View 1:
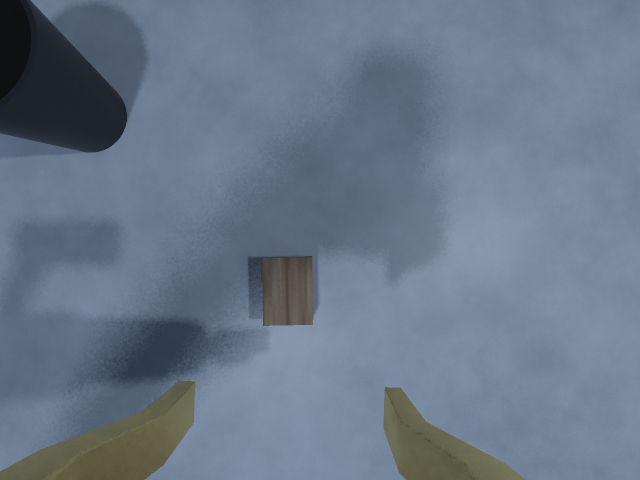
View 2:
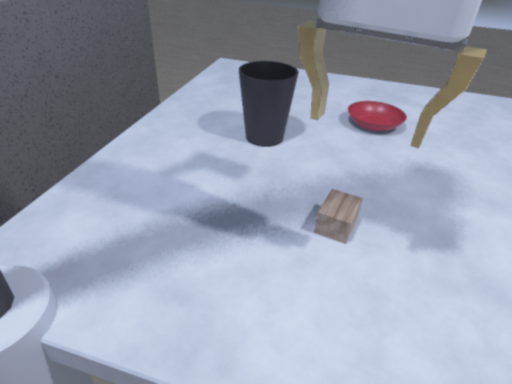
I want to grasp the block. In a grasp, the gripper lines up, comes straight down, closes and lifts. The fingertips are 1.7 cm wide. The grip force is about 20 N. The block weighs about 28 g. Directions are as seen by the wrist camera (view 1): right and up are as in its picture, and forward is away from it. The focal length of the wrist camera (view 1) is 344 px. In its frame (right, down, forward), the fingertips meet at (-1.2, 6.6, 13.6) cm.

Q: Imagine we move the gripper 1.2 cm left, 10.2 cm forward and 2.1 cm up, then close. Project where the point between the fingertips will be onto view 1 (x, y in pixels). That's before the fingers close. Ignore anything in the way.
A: (285, 304)

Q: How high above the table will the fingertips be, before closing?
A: 3.2 cm

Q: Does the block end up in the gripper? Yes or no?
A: No

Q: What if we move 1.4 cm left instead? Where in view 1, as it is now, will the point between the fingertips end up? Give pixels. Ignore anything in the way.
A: (254, 405)

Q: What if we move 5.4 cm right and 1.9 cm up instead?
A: (426, 357)

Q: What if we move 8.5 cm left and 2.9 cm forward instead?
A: (118, 376)

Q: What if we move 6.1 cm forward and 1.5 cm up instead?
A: (298, 328)
